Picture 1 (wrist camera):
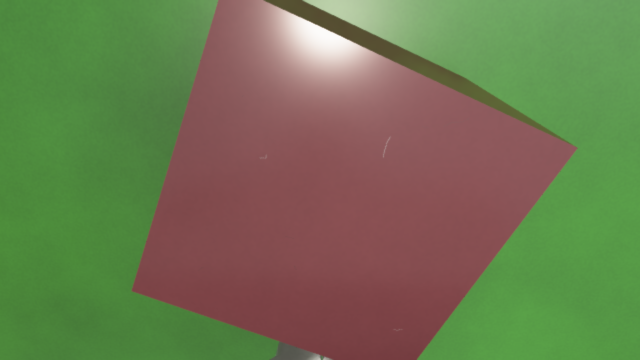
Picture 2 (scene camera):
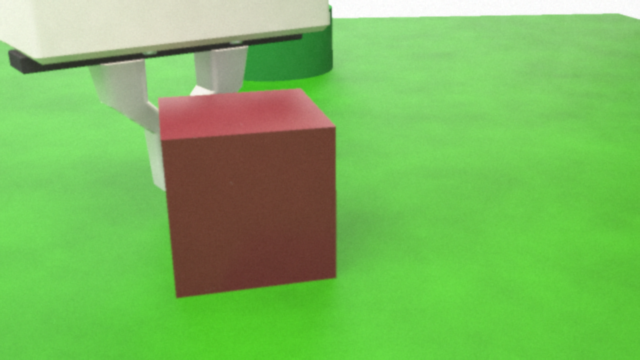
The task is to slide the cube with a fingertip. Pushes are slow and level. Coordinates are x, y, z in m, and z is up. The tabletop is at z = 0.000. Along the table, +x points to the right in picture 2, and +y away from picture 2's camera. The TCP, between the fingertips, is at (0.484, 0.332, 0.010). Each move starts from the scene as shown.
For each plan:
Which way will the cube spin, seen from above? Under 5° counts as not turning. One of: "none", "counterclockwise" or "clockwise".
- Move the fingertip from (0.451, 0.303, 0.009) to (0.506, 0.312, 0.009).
clockwise
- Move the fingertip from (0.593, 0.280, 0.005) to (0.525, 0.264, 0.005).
clockwise
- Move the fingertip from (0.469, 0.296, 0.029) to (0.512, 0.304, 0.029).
clockwise
